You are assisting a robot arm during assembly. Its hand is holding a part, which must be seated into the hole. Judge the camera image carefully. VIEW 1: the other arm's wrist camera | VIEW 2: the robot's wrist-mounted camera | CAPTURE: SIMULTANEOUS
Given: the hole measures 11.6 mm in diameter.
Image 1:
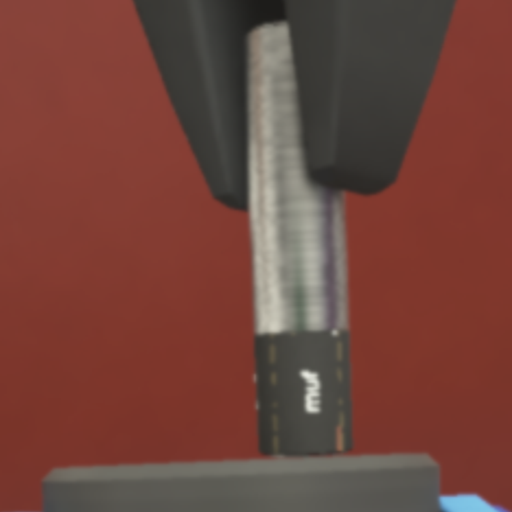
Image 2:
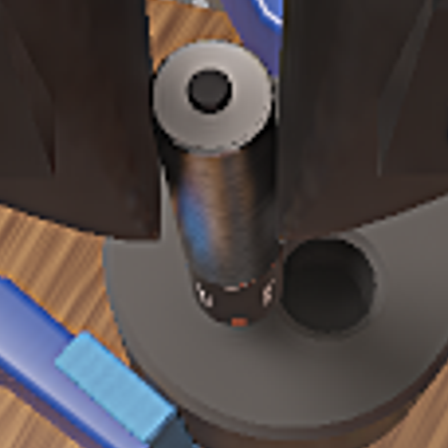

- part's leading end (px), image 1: (305, 453)
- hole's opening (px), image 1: (237, 461)
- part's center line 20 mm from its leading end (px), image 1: (299, 268)
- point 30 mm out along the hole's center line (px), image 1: (226, 201)
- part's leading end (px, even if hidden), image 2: (238, 283)
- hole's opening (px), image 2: (327, 281)
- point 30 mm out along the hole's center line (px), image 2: (353, 189)
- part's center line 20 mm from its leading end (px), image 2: (227, 213)
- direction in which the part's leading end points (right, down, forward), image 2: [0.03, 0.21, 0.98]
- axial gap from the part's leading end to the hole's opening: 0.6 mm
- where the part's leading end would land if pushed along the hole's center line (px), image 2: (238, 284)
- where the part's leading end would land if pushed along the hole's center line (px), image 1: (305, 458)

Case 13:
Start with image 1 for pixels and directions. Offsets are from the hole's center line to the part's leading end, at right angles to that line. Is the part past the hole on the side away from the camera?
No

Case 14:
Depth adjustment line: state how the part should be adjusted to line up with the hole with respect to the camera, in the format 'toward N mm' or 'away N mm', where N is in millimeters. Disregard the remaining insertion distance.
away 6.8 mm

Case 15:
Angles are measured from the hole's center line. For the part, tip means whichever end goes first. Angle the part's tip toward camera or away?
toward

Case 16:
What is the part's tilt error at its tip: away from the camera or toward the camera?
The tip is off by 5° away from the camera.
